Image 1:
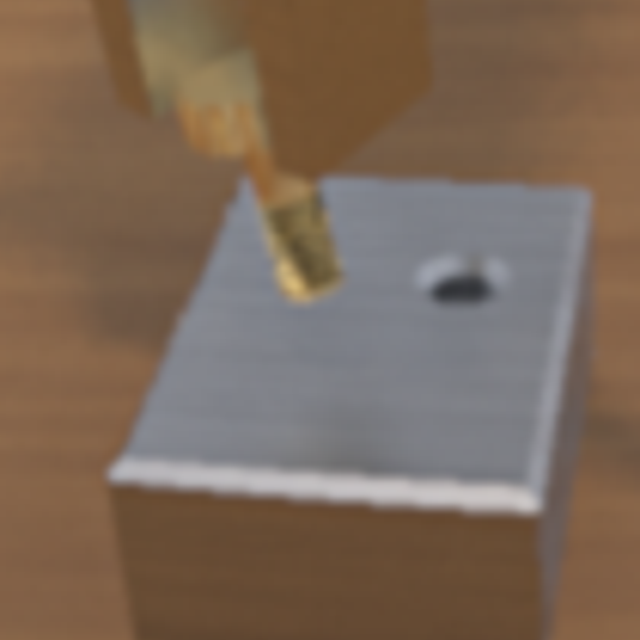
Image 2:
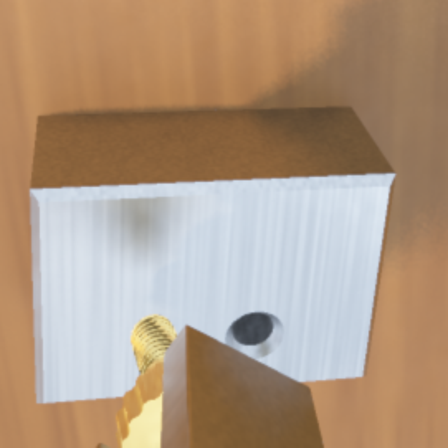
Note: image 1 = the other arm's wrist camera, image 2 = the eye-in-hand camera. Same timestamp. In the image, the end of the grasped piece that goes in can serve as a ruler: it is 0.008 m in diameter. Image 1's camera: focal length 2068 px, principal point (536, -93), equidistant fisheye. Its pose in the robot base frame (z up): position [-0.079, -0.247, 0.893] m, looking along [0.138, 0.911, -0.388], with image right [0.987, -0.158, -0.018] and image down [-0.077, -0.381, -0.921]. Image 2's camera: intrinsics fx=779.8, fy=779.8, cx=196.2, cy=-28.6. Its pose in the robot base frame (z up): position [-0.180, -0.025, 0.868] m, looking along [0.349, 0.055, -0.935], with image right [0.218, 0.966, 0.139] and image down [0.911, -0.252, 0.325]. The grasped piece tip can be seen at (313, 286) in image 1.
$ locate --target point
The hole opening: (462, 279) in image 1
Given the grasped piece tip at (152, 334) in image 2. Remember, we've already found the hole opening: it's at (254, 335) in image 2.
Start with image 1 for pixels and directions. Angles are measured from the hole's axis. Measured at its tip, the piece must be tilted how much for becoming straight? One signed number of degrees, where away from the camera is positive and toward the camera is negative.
+8°
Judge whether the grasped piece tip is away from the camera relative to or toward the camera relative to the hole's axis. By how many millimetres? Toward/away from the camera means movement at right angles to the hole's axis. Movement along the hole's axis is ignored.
toward, 19 mm
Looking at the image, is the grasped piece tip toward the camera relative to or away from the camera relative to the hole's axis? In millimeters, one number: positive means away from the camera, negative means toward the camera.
-19
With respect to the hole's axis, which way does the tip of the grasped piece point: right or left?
right
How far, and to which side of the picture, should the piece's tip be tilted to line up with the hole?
10° to the left
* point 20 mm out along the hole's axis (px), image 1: (456, 143)
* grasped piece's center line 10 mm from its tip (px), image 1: (292, 209)
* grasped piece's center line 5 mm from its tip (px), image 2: (157, 351)
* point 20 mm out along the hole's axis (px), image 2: (278, 422)
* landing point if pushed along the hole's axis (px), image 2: (146, 284)
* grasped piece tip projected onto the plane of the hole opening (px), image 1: (320, 372)
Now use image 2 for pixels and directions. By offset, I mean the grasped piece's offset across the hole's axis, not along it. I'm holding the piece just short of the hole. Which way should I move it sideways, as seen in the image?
Right.
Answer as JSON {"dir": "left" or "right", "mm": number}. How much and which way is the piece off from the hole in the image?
{"dir": "left", "mm": 19}
